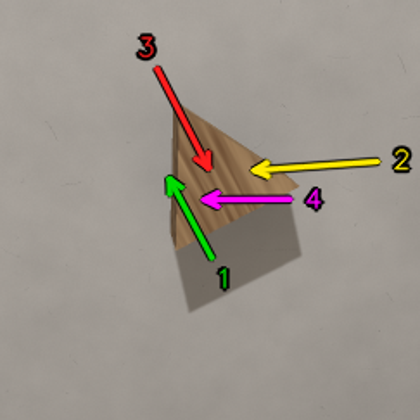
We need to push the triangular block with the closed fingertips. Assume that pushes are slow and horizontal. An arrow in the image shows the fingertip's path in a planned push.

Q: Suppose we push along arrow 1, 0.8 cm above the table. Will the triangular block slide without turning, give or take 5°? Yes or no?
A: No
